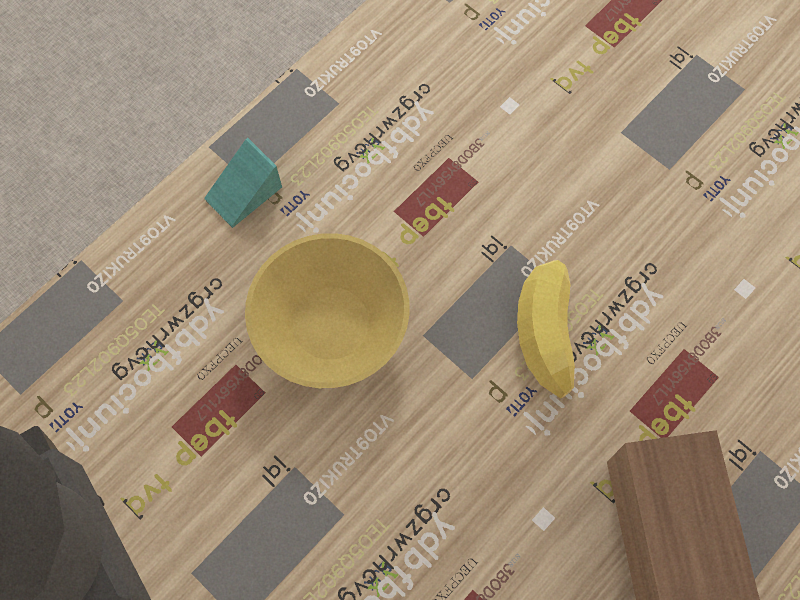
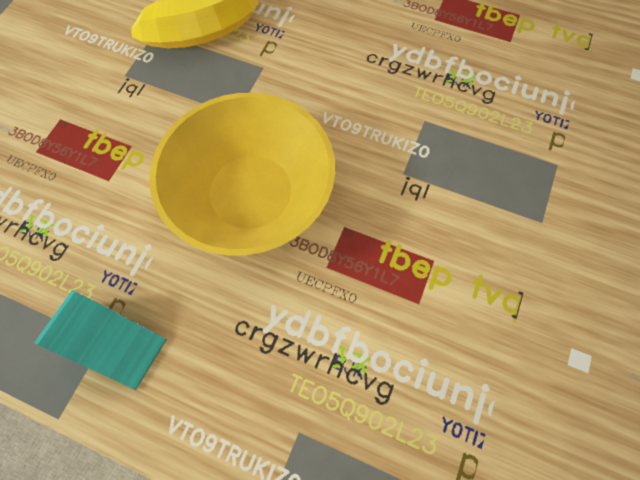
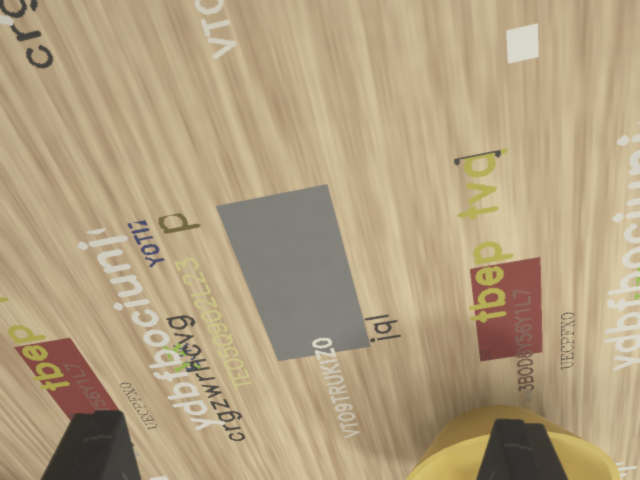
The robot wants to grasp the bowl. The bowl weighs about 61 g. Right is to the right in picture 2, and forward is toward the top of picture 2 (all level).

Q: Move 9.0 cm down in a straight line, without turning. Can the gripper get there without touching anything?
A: Yes
